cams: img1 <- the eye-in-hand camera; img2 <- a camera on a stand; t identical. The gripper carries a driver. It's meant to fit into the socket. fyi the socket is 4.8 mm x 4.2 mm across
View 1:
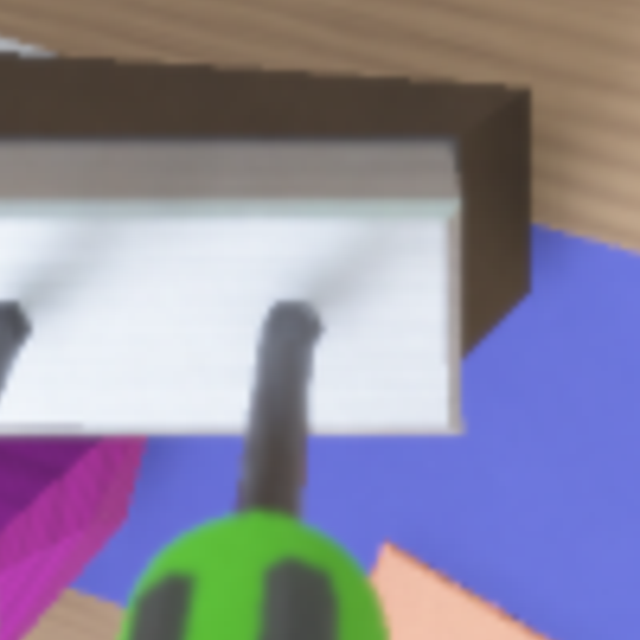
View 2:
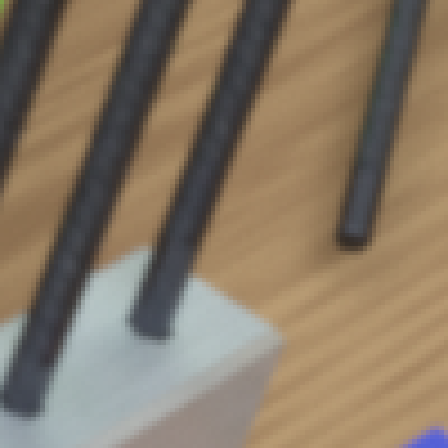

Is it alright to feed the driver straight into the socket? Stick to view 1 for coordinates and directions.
Yes. It's lined up and straight, so guide it straight in.
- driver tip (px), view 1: (287, 328)
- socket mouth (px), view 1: (292, 329)
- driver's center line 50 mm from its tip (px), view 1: (261, 593)
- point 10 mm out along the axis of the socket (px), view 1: (289, 371)
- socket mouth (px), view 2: (150, 326)
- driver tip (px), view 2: (148, 326)
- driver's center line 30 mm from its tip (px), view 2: (254, 39)
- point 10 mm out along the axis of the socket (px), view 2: (185, 235)
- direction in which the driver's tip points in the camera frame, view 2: [-0.25, 0.80, 0.55]
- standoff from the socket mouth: 0 mm
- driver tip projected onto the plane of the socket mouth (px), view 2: (147, 327)
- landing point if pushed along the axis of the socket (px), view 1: (287, 328)
